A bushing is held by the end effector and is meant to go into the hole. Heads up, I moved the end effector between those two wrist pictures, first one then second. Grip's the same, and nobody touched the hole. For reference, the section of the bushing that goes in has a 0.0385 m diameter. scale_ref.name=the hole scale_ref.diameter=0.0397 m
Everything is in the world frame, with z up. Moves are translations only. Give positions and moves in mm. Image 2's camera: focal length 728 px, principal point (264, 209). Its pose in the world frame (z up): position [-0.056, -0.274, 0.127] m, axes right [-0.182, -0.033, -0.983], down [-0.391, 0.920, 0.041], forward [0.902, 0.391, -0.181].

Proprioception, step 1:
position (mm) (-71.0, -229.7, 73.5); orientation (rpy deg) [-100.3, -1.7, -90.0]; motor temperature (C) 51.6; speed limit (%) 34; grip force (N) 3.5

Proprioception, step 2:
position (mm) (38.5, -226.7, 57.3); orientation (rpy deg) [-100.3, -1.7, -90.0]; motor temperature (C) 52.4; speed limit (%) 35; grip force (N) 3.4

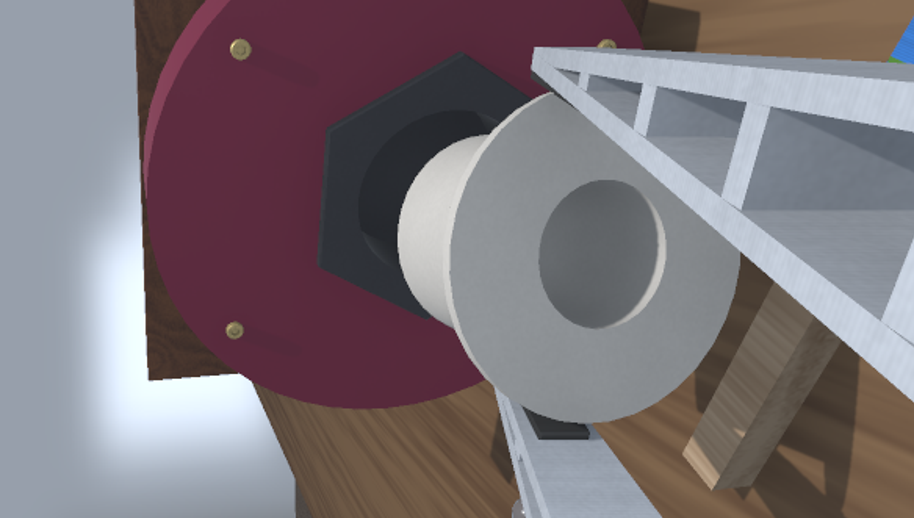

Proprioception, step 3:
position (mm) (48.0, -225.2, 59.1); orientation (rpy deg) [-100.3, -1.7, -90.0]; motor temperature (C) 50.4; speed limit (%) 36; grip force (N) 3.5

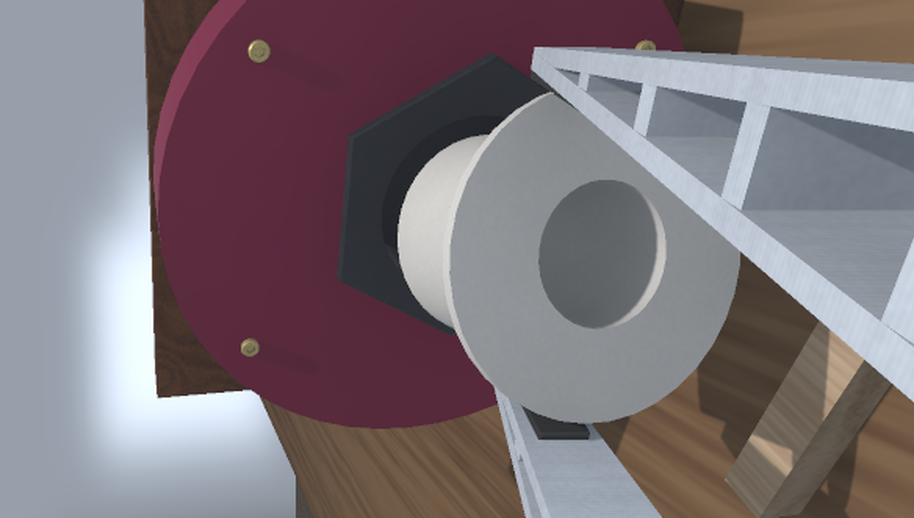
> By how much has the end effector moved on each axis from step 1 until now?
(119.0, 4.5, -14.4)
